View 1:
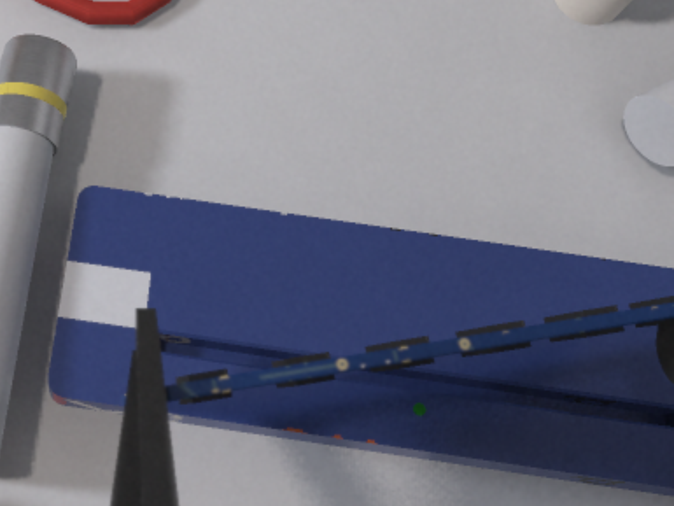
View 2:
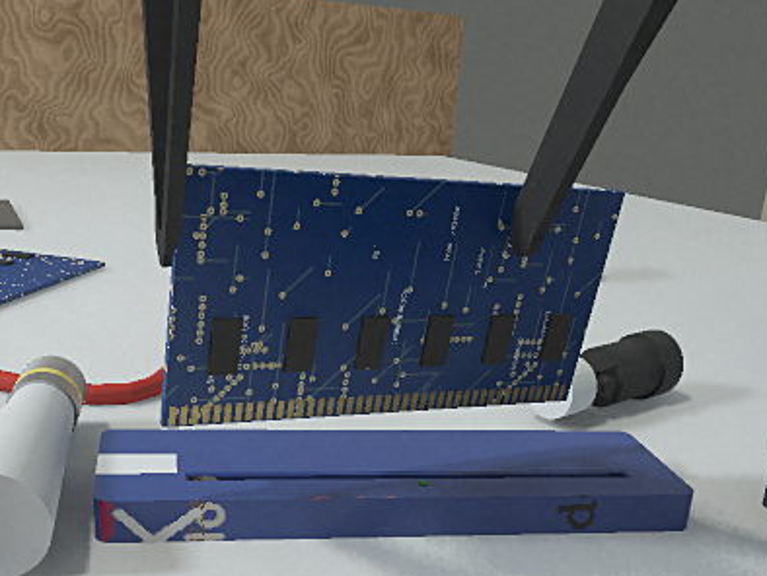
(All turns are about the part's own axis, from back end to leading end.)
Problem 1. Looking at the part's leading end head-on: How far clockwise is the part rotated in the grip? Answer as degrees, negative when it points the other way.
9.0

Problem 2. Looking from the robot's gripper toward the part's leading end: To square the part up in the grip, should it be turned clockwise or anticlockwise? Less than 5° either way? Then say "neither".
Clockwise

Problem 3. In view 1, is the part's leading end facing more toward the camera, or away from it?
Away

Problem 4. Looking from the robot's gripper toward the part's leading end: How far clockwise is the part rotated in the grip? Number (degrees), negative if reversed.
-9.0

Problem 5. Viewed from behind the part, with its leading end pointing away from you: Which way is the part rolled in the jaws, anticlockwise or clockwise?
Anticlockwise
